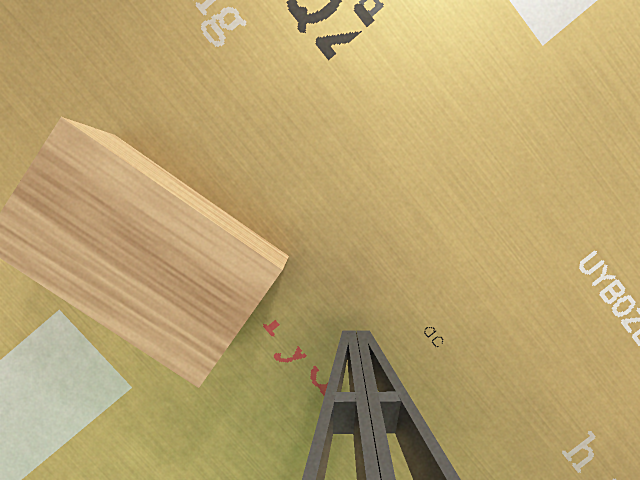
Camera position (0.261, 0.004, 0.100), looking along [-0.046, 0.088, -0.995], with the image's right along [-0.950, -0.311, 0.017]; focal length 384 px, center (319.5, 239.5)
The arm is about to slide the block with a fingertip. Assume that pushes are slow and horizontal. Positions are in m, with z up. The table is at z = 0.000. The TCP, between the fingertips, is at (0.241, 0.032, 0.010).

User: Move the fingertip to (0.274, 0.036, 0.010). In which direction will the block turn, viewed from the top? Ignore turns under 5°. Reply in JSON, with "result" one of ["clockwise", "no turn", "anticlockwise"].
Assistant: {"result": "clockwise"}

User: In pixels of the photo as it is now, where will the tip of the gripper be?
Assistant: (221, 316)

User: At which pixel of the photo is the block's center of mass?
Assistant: (153, 251)
